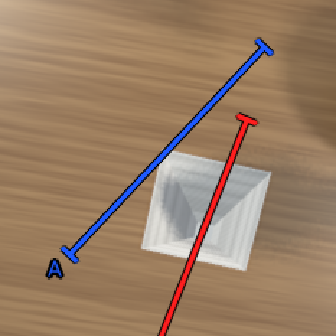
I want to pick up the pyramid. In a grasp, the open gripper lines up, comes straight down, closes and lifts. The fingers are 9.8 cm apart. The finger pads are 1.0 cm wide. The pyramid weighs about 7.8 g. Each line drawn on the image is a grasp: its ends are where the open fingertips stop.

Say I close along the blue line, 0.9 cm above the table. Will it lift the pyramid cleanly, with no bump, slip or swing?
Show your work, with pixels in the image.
Open fingertips: (69, 254) and (264, 47)
Way in: clear.
Between the pads: nothing. They close 0.6 cm short of it.
Answer: No
